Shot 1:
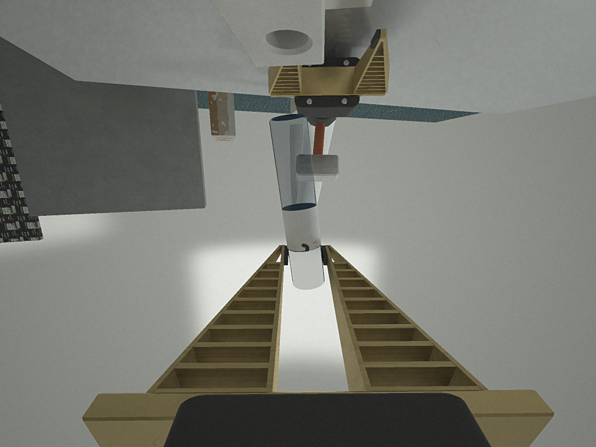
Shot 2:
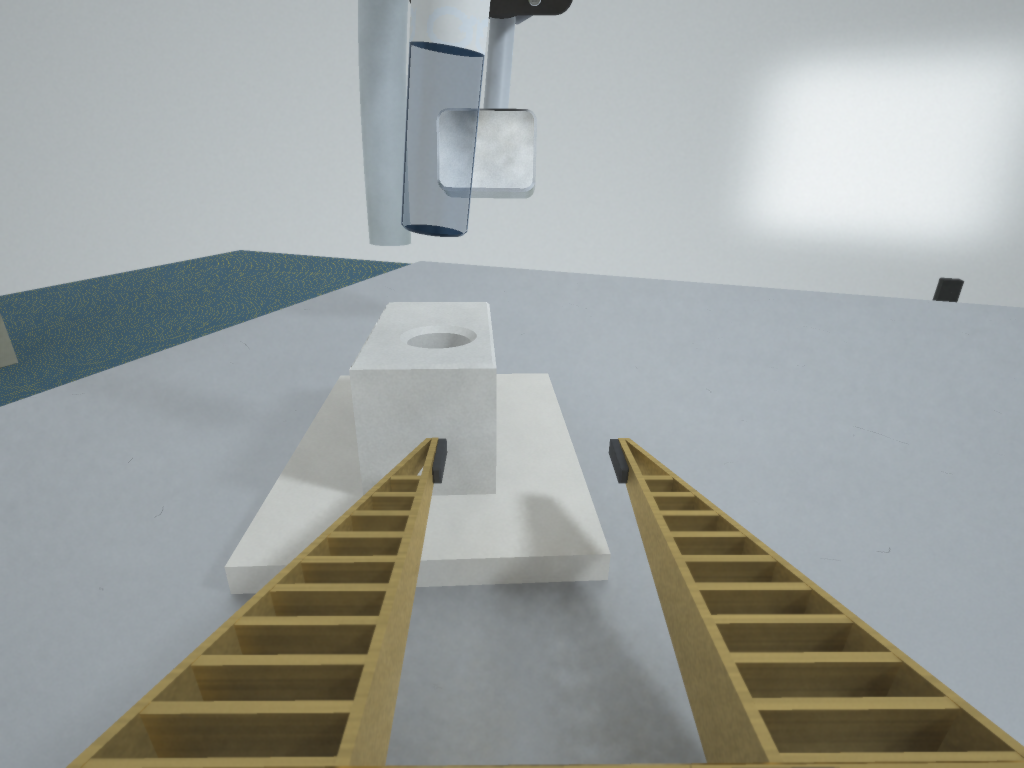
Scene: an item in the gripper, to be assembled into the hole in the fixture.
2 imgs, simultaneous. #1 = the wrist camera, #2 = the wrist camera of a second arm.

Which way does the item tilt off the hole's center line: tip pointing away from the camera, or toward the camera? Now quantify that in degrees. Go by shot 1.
2° toward
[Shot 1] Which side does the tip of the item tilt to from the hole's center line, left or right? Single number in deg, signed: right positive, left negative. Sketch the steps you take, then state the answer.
Tip at (287, 117)
50 mm back along its center line: (300, 214)
If it were straight, that would be at (289, 215)
The difference has a component of 11.3 px right
At about 1.82 px/mm, that's 11.3 / 1.82 = 6.2 mm
Its rear end leans asin(6.2 / 50) = 7° that way, so its tip points left
Answer: -7
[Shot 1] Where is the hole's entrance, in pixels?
(287, 43)
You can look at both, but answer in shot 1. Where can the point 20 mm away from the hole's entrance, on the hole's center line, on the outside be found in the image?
(287, 90)
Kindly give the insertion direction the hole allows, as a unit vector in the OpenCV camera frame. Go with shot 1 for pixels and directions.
[0.00, -0.97, -0.23]
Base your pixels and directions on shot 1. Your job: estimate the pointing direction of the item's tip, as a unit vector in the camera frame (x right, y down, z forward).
[-0.12, -0.96, -0.26]
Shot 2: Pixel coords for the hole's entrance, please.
(438, 336)
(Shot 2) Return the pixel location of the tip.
(434, 230)
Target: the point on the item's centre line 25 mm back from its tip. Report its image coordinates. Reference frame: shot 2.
(441, 137)
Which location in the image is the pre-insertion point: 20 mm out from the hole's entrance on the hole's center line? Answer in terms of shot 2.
(436, 272)
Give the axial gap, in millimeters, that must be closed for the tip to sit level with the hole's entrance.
32.2 mm
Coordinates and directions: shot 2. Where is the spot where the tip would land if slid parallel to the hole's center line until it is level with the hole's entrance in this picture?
(438, 336)
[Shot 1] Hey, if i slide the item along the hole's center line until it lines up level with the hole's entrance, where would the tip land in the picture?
(287, 43)
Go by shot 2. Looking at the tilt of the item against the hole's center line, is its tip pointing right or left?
left
